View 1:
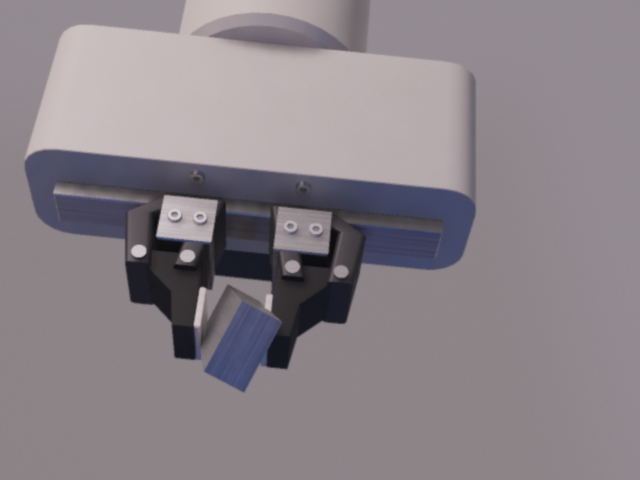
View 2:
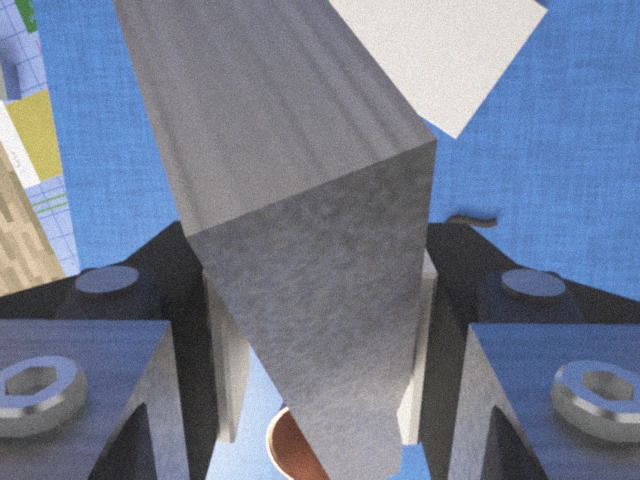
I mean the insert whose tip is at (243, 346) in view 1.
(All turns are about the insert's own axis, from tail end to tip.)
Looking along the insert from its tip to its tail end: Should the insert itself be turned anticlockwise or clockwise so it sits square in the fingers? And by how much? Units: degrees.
anticlockwise, 22.7 deg
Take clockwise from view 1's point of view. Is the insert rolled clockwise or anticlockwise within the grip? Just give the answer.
clockwise
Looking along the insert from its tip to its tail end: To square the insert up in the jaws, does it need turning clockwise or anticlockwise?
anticlockwise
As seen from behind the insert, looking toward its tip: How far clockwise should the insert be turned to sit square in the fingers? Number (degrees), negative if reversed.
22.7
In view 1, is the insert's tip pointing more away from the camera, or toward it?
toward
